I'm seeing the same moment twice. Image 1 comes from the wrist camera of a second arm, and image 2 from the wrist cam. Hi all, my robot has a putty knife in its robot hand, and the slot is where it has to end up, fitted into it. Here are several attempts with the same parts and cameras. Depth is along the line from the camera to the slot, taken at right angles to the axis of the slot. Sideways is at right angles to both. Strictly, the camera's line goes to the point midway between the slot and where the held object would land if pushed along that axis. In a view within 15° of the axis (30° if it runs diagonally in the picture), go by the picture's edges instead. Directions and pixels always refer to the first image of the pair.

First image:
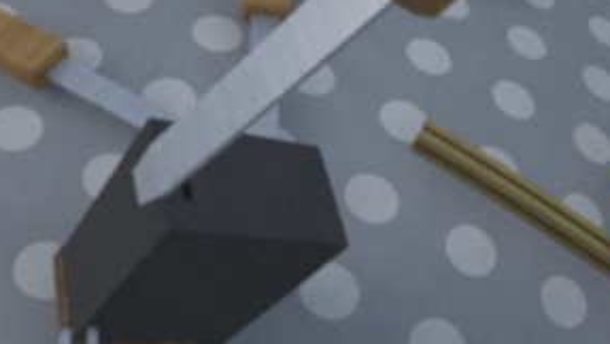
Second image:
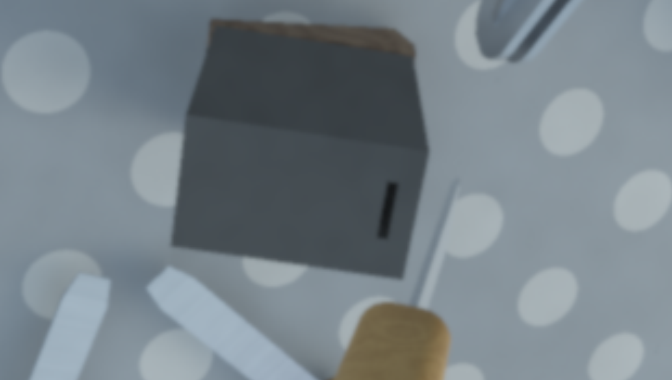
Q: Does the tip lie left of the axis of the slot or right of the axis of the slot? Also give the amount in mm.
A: Left, 6 mm

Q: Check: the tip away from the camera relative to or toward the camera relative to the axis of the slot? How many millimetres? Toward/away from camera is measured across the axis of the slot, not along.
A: Toward, 13 mm

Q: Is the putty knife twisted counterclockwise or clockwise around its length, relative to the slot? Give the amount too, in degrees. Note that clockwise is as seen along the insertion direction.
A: Counterclockwise, 3 deg

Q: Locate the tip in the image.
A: (137, 188)

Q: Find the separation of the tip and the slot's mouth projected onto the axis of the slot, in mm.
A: 2 mm

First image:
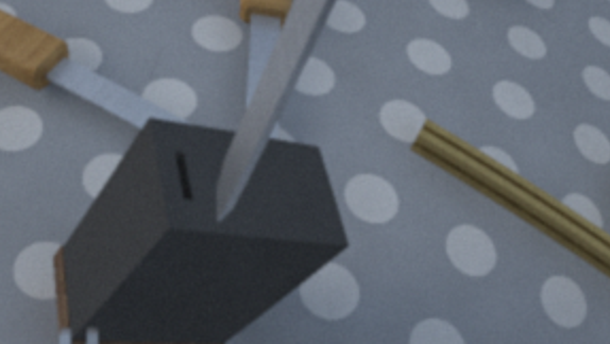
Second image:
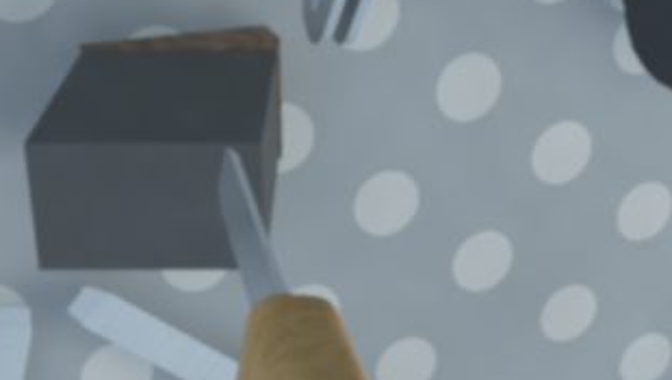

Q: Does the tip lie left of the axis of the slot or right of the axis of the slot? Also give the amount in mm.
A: Right, 10 mm

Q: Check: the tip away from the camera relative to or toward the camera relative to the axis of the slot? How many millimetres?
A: Toward, 9 mm

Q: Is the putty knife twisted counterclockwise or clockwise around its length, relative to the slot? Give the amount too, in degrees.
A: Clockwise, 11 deg

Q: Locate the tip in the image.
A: (218, 204)

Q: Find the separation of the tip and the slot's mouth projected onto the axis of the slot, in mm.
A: 10 mm

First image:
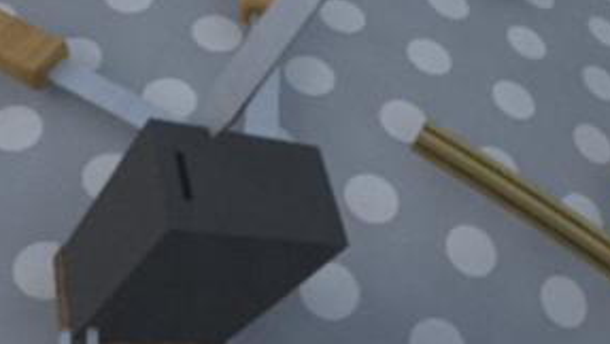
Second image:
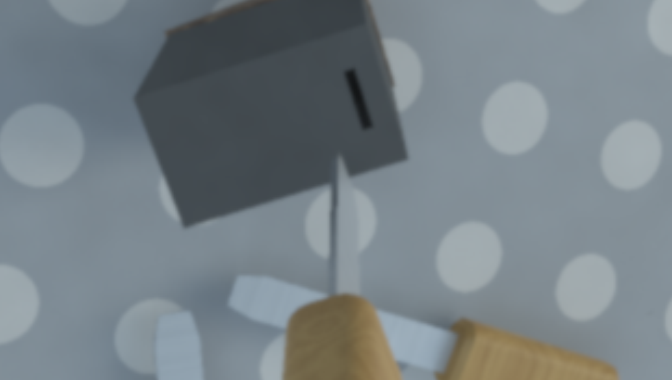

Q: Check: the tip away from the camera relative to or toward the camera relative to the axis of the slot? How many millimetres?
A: Away, 14 mm

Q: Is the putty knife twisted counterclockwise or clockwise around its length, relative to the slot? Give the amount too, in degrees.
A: Counterclockwise, 2 deg

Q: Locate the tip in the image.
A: (208, 124)

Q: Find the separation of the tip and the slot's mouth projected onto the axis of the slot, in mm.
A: 4 mm

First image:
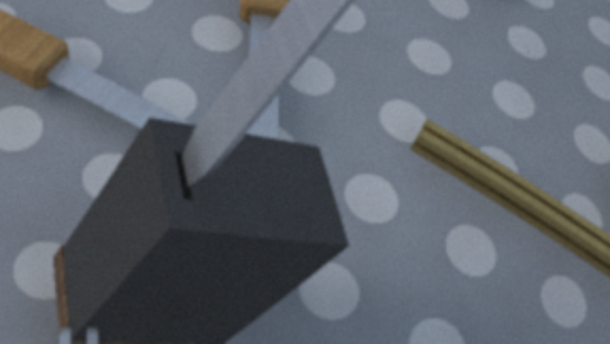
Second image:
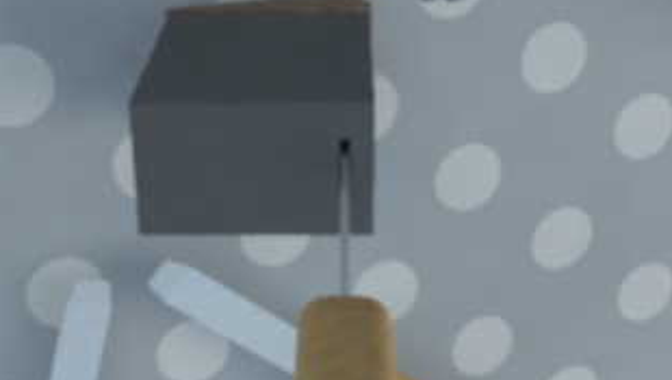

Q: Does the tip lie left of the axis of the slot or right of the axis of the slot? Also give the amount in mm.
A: 0 mm

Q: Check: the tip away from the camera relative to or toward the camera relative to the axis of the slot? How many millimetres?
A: 0 mm

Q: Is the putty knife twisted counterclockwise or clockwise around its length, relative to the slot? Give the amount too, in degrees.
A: 0 deg

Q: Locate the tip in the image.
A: (186, 171)

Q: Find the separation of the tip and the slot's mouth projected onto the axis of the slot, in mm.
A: 2 mm

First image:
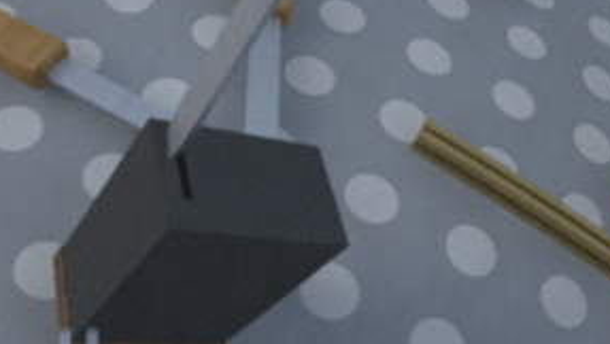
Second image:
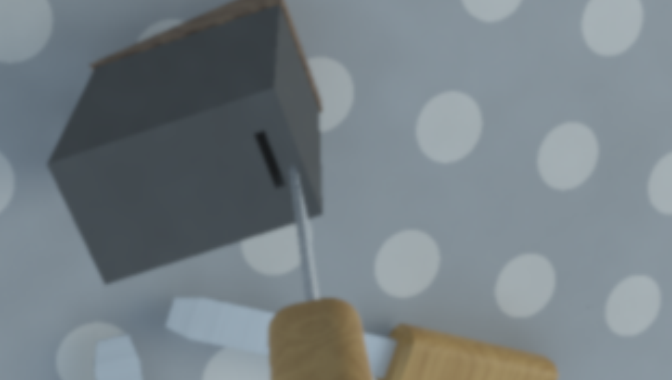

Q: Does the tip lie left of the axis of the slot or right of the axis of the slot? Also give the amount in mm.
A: Left, 7 mm

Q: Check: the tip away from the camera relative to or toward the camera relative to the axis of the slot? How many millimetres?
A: Away, 2 mm

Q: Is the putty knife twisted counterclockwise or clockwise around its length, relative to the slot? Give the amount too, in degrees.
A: Clockwise, 8 deg

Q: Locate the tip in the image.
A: (170, 145)

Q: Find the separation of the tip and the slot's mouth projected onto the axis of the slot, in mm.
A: 3 mm
